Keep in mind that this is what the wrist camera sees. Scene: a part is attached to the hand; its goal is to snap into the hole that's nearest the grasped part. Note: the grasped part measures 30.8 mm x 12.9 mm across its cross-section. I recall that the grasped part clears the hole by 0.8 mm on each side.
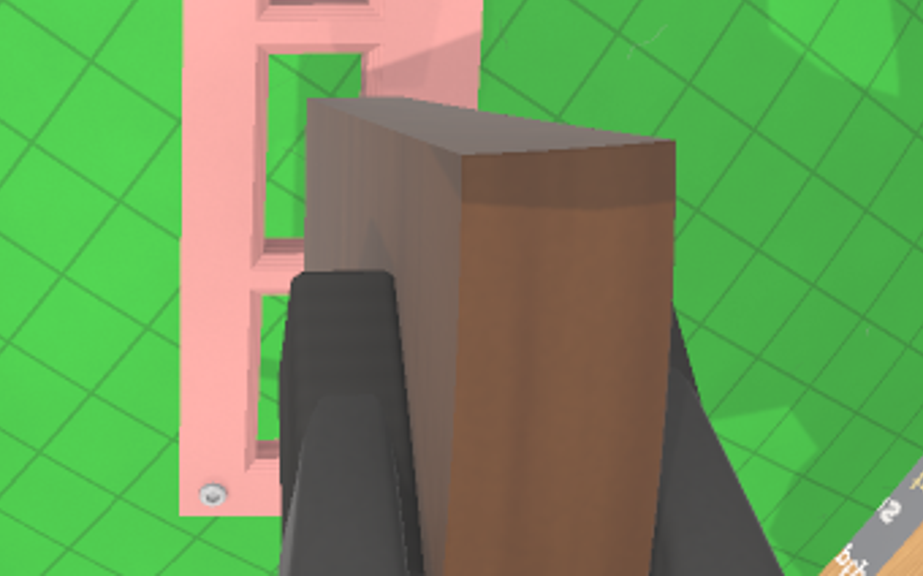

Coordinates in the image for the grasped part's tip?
[352, 208]
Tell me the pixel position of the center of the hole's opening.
[316, 161]
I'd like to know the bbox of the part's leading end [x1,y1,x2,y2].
[302, 96, 400, 317]
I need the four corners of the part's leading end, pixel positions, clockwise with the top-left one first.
[306, 97], [400, 96], [396, 314], [302, 317]
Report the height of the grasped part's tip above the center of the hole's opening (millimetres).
15
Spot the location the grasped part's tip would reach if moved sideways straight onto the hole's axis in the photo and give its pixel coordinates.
[326, 197]
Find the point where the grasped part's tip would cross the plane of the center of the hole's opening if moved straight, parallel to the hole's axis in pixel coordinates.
[340, 171]
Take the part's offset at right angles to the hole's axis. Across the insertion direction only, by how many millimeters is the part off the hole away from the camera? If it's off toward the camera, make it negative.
+3 mm
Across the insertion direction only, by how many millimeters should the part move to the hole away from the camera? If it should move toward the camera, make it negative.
-3 mm
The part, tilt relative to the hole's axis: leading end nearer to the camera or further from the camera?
Further
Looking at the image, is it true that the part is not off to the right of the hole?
No
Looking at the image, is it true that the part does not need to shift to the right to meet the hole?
Yes
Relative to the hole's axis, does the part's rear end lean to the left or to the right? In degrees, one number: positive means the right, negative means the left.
4.7
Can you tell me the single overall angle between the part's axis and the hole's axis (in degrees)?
14.5
